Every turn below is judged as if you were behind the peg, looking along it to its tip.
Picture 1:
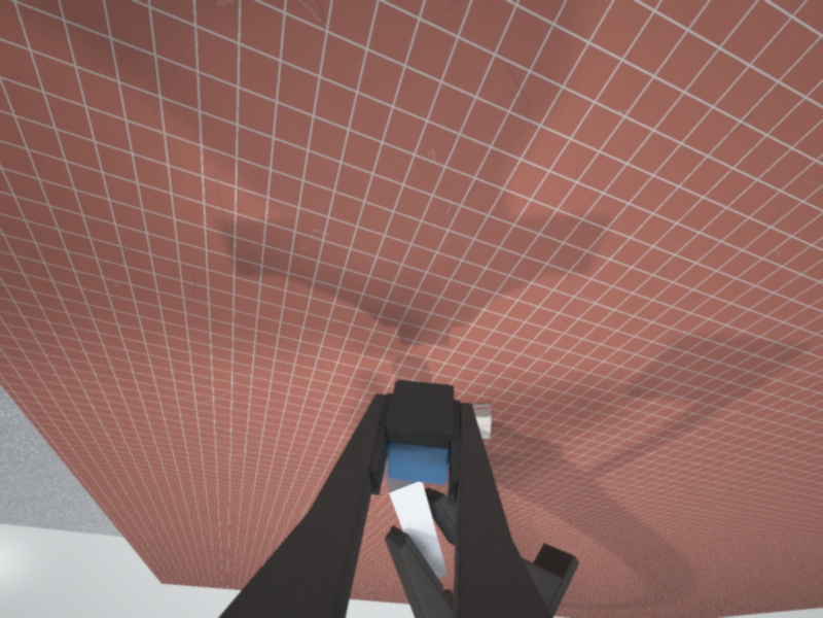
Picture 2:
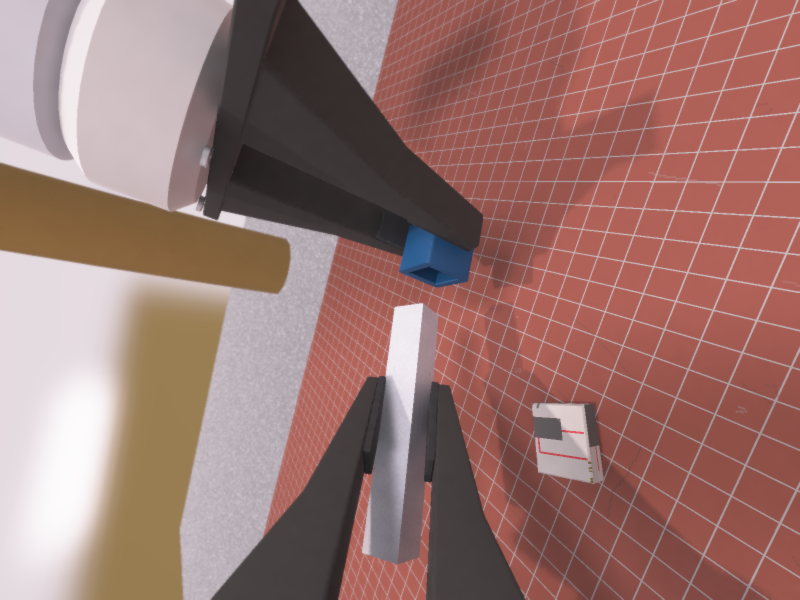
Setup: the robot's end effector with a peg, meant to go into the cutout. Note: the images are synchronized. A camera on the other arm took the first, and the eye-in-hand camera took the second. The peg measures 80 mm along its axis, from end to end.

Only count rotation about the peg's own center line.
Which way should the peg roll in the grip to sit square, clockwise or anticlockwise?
Clockwise
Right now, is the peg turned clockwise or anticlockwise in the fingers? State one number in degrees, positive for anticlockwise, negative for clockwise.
30
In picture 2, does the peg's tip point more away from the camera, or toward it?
Away
